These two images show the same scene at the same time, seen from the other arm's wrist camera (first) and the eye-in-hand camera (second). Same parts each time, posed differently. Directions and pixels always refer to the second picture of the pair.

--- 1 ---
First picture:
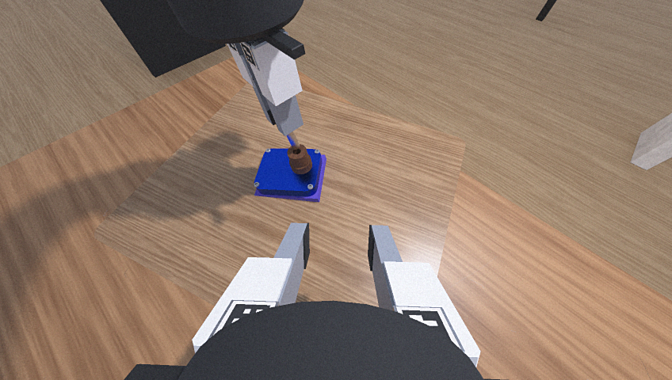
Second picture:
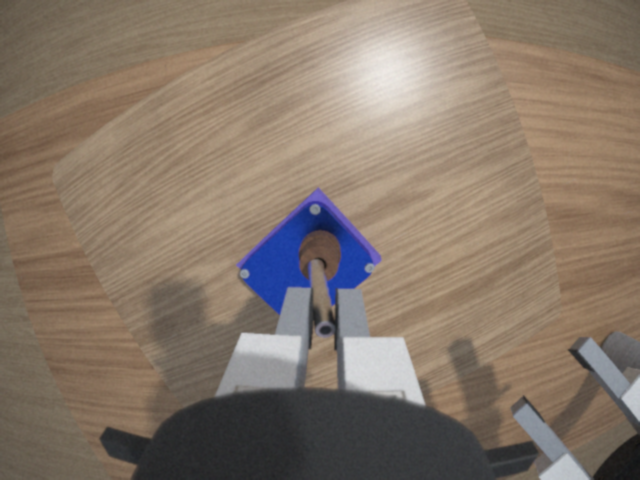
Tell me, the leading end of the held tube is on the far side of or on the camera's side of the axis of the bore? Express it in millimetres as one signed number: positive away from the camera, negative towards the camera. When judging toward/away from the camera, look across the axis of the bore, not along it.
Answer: -2

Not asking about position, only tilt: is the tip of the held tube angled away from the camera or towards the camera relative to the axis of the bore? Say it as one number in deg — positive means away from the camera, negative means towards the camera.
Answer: -6

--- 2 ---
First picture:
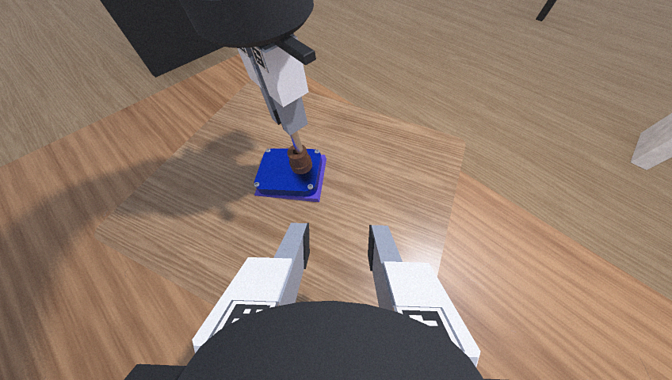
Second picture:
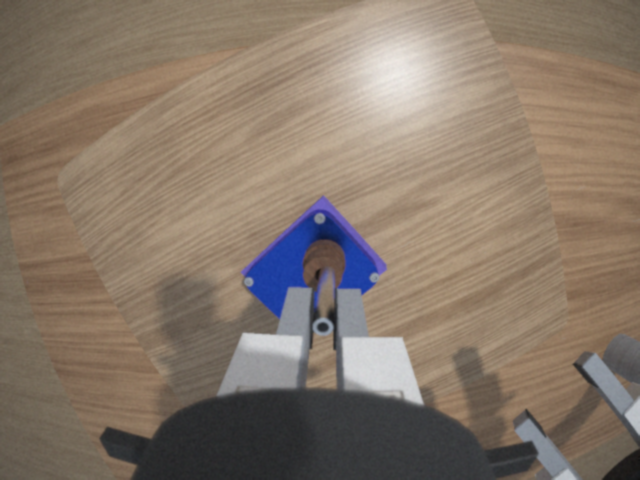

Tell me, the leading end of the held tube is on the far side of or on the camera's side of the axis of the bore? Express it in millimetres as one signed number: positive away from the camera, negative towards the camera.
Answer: -3

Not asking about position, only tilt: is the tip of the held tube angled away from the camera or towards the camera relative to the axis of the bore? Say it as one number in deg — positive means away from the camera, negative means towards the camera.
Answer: 0

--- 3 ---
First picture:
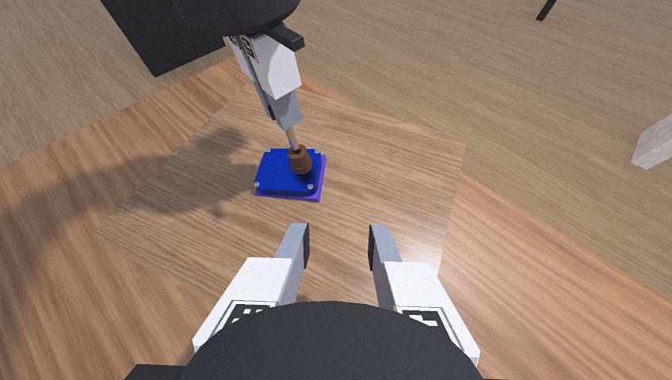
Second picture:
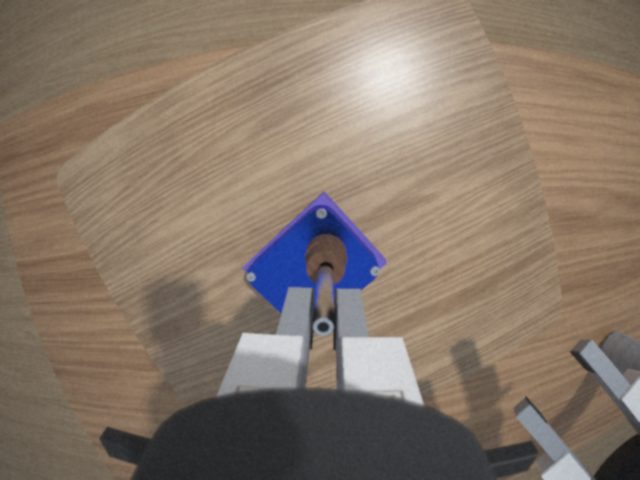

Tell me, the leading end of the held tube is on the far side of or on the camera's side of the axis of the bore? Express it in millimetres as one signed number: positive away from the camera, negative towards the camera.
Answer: 0

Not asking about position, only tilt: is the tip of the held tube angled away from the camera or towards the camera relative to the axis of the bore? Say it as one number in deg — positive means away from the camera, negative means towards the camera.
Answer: 0

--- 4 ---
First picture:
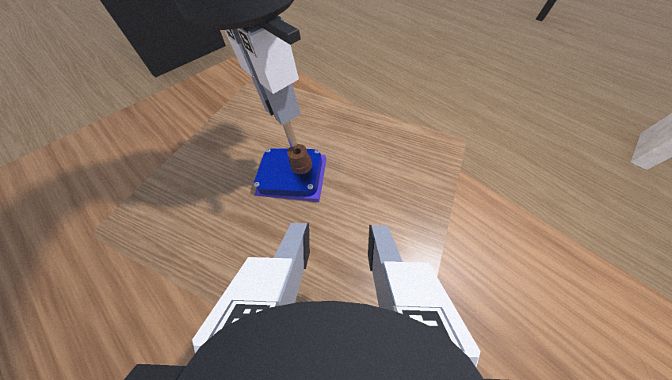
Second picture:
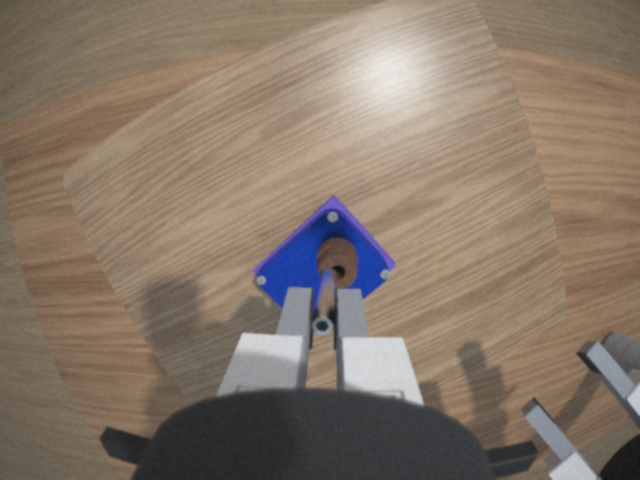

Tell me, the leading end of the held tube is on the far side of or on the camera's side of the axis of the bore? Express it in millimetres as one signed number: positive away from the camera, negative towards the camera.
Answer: -1

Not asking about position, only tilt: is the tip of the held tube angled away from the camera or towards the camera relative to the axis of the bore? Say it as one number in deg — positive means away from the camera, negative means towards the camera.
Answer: 2
